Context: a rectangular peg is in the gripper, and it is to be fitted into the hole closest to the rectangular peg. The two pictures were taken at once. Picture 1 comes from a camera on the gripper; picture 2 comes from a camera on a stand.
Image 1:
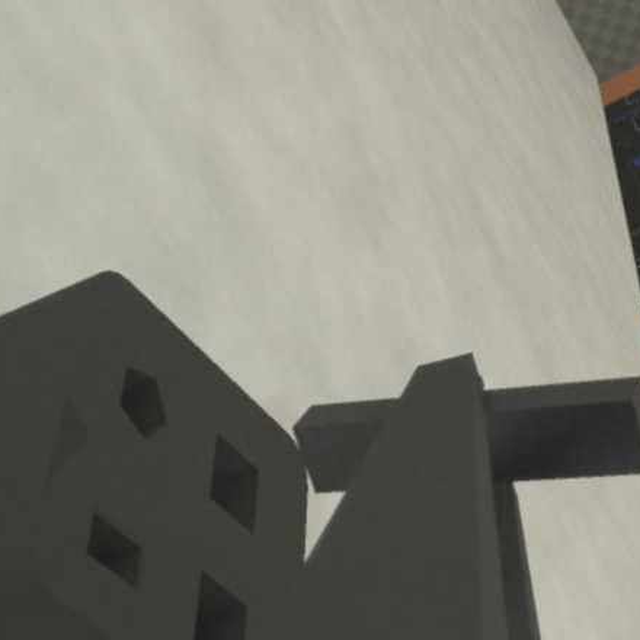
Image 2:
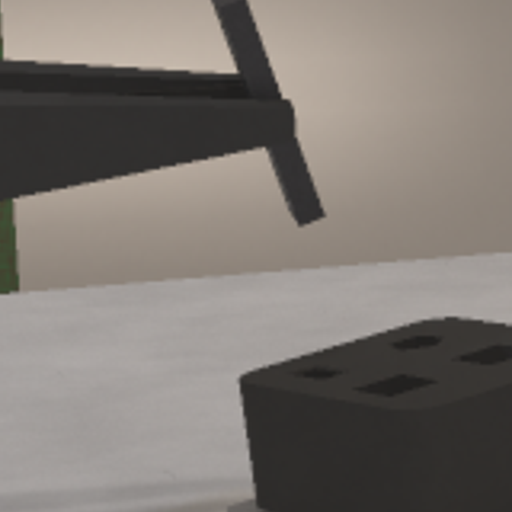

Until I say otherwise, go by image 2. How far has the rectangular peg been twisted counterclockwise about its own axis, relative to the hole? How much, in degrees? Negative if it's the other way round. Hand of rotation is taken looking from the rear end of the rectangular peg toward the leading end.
-26
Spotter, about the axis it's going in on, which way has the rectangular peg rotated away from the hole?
Clockwise
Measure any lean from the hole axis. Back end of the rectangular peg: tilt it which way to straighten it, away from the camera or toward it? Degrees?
Away from the camera, 12°
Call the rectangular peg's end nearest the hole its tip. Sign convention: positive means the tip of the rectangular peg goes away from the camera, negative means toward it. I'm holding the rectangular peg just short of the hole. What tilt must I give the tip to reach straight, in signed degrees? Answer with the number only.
-12
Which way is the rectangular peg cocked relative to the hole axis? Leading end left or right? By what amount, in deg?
11 deg right
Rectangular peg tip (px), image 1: [313, 449]
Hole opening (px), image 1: [118, 549]
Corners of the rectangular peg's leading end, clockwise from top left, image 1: [311, 405], [333, 469], [315, 493], [291, 427]
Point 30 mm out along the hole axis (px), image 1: [296, 481]
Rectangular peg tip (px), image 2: [307, 214]
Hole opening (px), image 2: [319, 372]
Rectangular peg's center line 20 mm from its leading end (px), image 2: [276, 128]
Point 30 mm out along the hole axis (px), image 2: [299, 232]
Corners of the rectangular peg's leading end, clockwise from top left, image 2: [289, 211], [314, 201], [325, 216], [299, 227]
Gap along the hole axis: 33.2 mm
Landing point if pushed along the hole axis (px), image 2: [328, 367]
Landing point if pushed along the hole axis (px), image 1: [116, 524]
